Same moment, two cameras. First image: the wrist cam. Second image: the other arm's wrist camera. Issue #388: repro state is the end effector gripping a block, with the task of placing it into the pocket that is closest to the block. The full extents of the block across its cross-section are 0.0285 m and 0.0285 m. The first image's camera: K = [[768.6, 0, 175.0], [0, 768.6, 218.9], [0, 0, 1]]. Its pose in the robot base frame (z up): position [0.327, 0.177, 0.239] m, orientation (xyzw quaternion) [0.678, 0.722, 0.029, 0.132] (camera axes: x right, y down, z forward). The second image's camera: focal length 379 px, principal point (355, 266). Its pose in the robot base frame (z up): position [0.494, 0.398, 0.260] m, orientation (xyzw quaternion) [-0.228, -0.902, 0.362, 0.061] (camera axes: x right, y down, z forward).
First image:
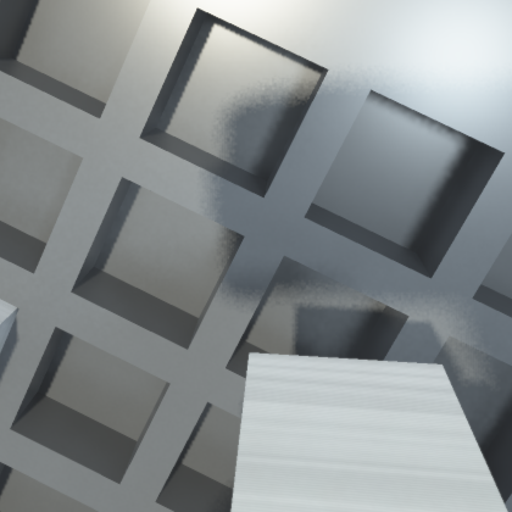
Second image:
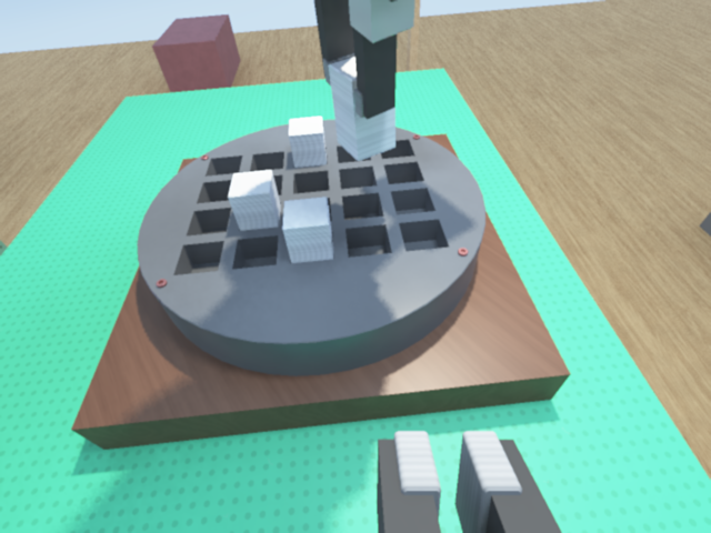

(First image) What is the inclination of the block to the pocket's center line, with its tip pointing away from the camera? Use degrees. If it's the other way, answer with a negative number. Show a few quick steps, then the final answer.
If it were straight, the block would be seen about 29° from end-on
It's seen about 30° from end-on
Its back end leans 30 - 29 = 1° farther from the camera, so its tip points closer to the camera
Answer: -1
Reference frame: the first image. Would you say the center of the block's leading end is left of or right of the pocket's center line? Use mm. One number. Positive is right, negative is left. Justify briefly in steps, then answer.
Tip at (338, 440), pocket at (314, 342)
Gap along the axis ≈ 50.8 mm
Pushed straight in, it lands at (326, 325)
Its miss has a component of 12.7 px right
Scale that way ≈ 4.6 px/mm
Offset = 12.7 / 4.6 = 2.8 mm
Answer: 2.8
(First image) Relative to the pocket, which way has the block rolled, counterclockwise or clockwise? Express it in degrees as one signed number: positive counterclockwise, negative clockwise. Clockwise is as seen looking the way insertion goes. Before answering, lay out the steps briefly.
Across its tip, its midline runs from (251, 433) to (427, 447)
Matched to the pocket, that would run from (260, 402) to (416, 477)
So it's rolled about 24° counterclockwise
Answer: 24
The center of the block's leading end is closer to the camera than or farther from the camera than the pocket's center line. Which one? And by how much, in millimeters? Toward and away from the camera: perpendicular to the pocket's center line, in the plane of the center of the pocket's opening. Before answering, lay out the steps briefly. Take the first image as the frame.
The first image: tip at (338, 440), pocket at (314, 342)
The second image: tip at (366, 145), pocket at (362, 205)
Let g be the gap along the axis, d the offset away from the first image's camera, and s the offset to the right in the first image
s ≈ 2.8 mm
In the first image it looks 15.1 mm out along the axis: 0.37 g + 0.93 d - 0.02 s = 15.1
In the second image it looks 40.1 mm out along the axis: 0.79 g - 0.36 d - 0.5 s = 40.1
Solving: g = 50.8 mm, d = -3.9 mm
Answer: 3.9 mm closer
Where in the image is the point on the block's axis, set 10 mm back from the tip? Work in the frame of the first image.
(342, 476)
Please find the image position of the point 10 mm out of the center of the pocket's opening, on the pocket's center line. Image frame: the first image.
(315, 360)
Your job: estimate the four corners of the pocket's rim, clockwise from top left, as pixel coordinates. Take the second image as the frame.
(341, 196), (378, 192), (383, 216), (344, 220)
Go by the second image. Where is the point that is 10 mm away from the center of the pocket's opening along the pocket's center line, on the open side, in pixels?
(361, 195)
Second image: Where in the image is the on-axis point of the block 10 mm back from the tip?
(365, 132)
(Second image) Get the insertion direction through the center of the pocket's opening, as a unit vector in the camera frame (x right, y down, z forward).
[0.06, 0.68, 0.73]
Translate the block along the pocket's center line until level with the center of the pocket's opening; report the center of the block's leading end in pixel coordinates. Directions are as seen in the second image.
(368, 205)
